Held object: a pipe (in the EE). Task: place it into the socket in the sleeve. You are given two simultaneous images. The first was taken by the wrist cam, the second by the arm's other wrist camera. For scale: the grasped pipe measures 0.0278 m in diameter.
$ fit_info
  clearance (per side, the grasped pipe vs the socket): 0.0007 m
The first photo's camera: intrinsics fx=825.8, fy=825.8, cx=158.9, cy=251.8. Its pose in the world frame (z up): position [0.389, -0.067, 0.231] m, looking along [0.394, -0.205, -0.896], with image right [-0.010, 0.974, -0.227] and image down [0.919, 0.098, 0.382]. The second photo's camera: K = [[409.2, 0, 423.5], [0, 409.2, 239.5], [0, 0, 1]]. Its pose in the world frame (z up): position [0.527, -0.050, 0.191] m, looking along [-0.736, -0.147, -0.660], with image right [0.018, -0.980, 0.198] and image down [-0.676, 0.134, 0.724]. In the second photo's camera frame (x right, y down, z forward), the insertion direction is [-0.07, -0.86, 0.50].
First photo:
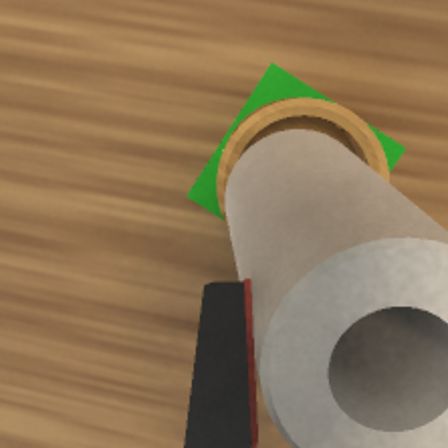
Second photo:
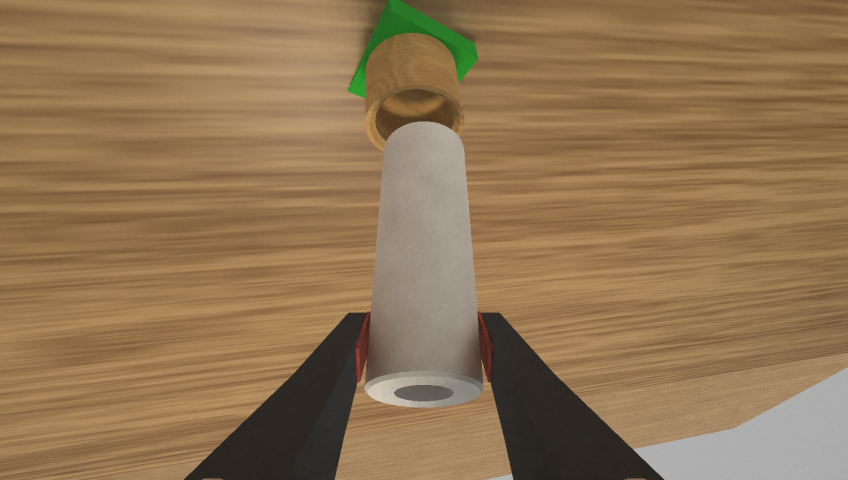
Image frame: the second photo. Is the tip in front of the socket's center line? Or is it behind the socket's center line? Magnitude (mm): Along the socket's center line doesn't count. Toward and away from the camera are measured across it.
1 mm in front

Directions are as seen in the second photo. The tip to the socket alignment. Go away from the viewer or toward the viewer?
away

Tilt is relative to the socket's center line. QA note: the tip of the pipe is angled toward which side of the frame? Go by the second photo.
Right

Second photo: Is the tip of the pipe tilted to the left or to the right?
The tip is tilted to the right.

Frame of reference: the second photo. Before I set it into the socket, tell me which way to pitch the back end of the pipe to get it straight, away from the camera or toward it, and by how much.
Away from the camera by 5.6°

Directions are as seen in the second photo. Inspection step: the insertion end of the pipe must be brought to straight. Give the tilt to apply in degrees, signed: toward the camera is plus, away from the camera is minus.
5.6°
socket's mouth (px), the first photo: [302, 184]
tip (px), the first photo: [295, 200]
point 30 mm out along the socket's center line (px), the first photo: [313, 202]
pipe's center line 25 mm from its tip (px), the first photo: [314, 232]
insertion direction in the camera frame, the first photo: [0.10, -0.19, 0.98]
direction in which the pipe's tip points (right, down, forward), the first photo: [0.03, -0.28, 0.96]
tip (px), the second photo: [424, 153]
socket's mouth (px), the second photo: [415, 125]
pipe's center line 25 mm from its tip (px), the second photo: [424, 209]
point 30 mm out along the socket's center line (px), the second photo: [420, 191]
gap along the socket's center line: 15 mm
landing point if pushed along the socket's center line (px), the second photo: [421, 122]
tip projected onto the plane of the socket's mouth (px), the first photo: [291, 191]
